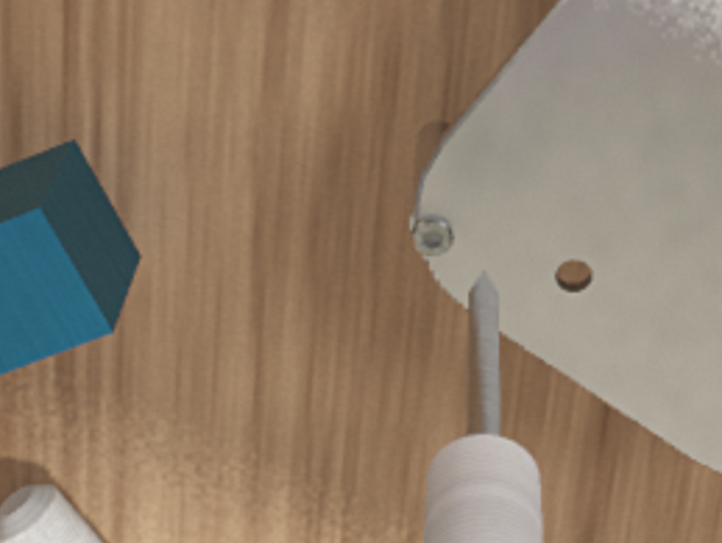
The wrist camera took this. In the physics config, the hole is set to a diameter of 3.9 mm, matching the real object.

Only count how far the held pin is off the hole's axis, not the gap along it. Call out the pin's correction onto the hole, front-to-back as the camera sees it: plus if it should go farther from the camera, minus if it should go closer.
+5.9 mm
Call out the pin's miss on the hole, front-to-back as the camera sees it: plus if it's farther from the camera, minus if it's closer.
-5.9 mm
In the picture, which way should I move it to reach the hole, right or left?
right
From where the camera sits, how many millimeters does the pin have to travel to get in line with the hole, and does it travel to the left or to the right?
9.1 mm, to the right
